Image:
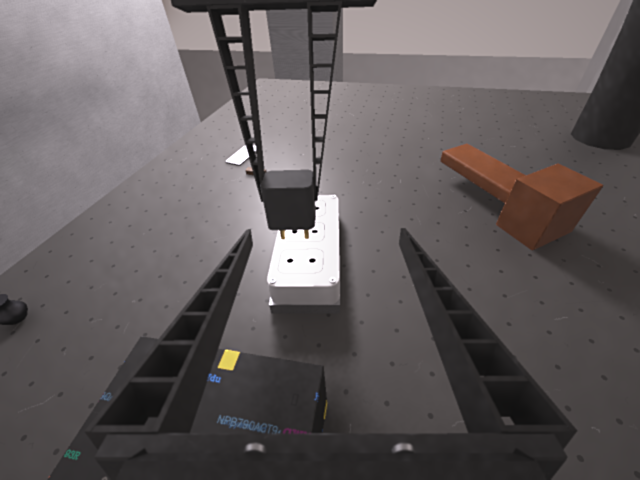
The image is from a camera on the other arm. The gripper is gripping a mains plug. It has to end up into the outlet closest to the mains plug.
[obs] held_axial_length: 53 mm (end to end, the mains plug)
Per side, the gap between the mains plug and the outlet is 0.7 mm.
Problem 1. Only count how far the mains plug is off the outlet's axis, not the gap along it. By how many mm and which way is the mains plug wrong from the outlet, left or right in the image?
2.7 mm left
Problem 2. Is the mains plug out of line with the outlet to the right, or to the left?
left
